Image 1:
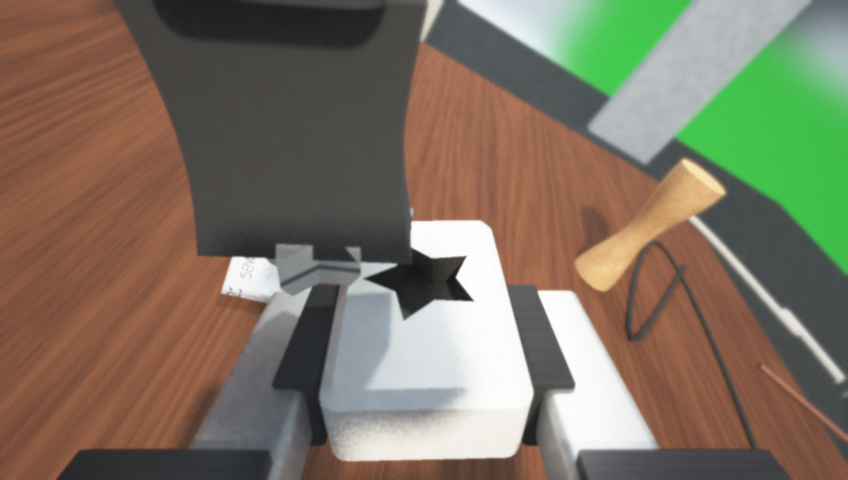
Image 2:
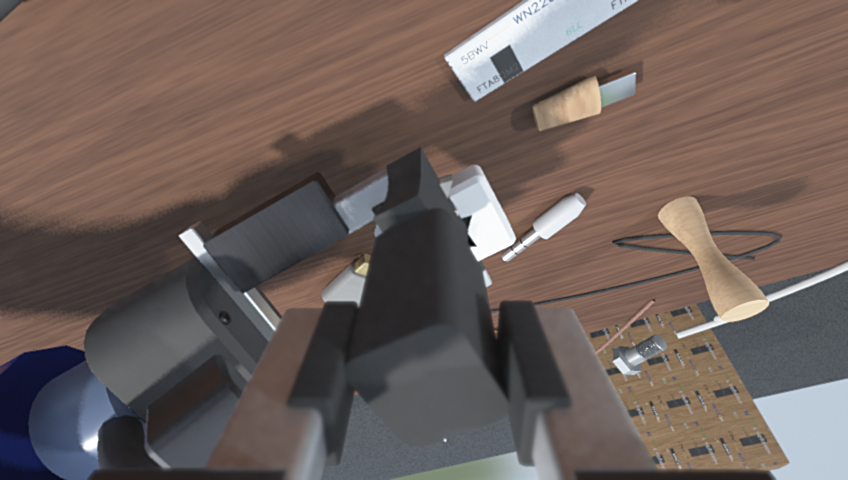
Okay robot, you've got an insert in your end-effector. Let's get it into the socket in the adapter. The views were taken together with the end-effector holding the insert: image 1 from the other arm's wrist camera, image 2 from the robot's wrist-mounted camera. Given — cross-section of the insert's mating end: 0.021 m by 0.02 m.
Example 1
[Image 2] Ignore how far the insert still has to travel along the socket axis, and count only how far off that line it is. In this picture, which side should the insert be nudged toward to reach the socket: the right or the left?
It should be nudged toward the right.
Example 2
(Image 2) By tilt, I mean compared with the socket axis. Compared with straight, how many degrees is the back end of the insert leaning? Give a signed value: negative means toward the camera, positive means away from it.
+4°
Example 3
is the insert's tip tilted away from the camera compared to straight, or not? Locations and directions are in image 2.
no
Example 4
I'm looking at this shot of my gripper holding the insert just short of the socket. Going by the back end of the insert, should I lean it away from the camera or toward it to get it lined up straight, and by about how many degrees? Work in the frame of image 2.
Toward the camera, 4°
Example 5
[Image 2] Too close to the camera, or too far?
Too close.
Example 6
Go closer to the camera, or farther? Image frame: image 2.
Farther.
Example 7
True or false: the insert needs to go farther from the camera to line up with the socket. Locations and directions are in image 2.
True
